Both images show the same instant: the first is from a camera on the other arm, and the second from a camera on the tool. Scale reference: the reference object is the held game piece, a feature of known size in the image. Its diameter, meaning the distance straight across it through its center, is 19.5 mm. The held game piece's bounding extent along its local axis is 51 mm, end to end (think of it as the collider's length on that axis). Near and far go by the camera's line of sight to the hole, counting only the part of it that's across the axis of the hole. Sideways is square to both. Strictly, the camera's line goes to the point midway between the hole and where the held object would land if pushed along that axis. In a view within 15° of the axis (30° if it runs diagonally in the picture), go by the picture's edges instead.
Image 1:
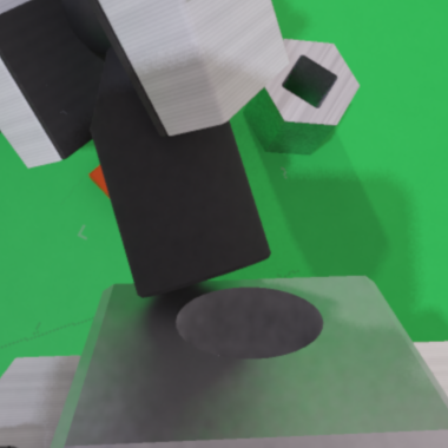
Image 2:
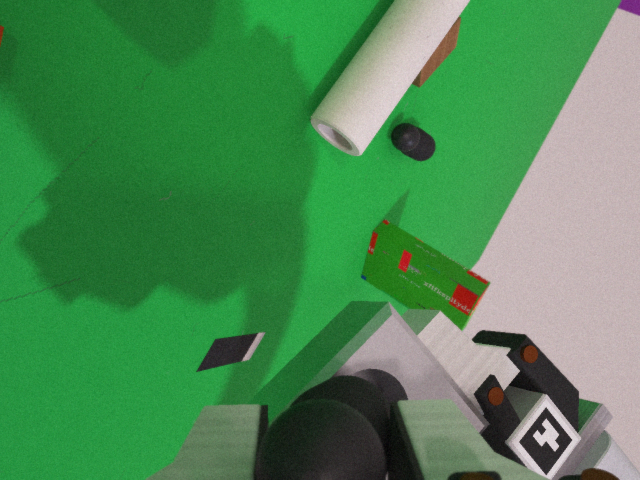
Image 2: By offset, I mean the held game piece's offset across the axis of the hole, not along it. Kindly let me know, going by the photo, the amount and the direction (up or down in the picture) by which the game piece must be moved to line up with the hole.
Up, 4.0 mm
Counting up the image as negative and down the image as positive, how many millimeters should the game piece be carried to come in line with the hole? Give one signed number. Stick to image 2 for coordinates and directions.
-4.0 mm
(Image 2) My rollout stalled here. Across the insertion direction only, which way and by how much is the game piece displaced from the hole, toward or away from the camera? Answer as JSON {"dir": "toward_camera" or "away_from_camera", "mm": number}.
{"dir": "toward_camera", "mm": 6.1}
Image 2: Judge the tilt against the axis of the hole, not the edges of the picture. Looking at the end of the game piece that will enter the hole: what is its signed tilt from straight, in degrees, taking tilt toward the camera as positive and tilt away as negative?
-25.4°
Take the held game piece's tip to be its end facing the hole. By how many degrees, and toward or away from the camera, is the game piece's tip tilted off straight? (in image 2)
25.4 degrees, away from the camera.
